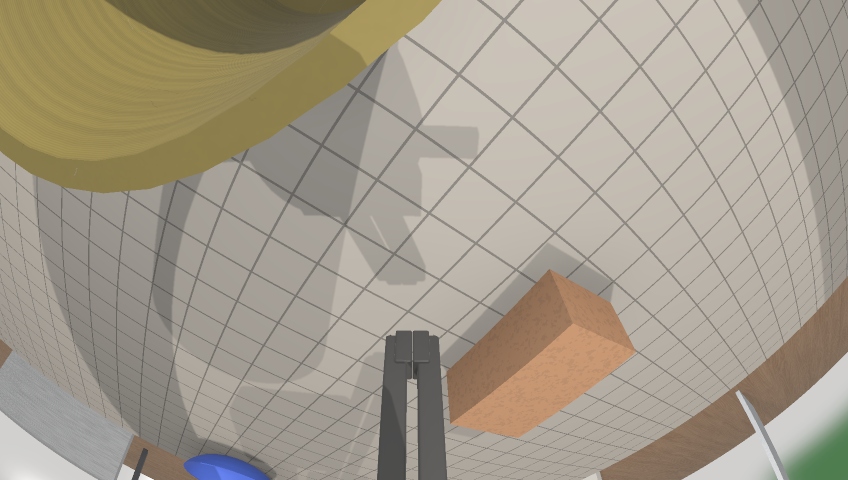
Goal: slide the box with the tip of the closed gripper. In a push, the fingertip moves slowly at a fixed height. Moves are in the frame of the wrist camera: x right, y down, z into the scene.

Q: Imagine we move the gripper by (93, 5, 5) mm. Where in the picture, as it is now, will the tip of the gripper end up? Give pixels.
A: (618, 338)

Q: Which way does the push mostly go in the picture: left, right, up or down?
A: right

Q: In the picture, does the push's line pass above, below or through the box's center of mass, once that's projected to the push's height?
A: Above it

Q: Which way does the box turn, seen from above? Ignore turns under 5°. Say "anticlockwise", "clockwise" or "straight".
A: clockwise
